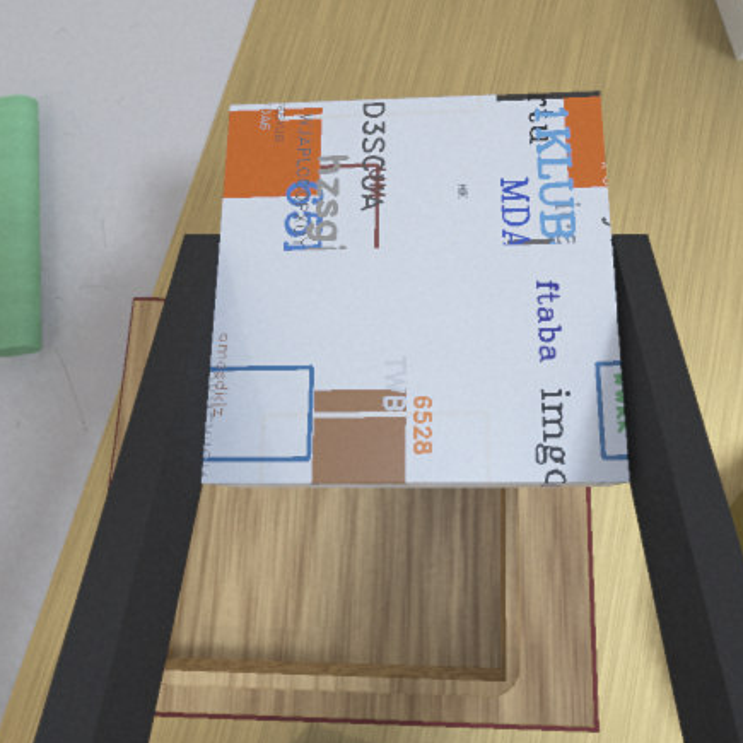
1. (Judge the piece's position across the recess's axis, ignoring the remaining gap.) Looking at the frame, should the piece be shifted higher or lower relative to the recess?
Lower

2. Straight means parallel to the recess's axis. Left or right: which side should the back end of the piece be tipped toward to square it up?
Right

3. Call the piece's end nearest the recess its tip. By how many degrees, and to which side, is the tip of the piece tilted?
3° to the right

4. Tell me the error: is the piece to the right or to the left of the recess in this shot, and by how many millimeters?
To the right, 15.4 millimeters

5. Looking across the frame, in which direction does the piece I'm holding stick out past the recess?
To the right.

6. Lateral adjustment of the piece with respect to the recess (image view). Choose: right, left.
Left
